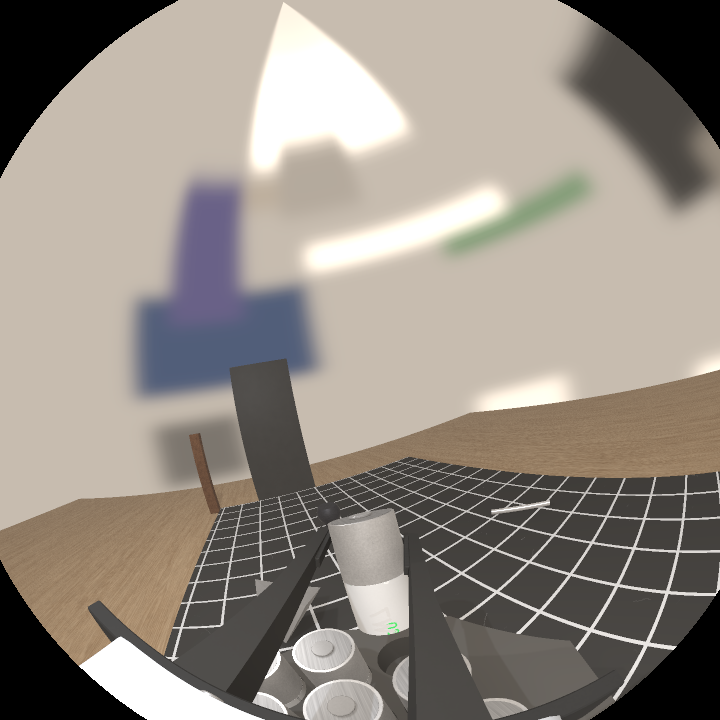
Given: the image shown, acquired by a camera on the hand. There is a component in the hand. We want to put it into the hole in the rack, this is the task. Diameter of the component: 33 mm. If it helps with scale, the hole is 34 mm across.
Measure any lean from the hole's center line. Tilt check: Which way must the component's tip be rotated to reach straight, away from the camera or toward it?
The tip must be rotated 17.8° away from the camera.
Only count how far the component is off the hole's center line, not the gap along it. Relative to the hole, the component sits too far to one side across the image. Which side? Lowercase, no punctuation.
left
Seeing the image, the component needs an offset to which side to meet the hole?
The right
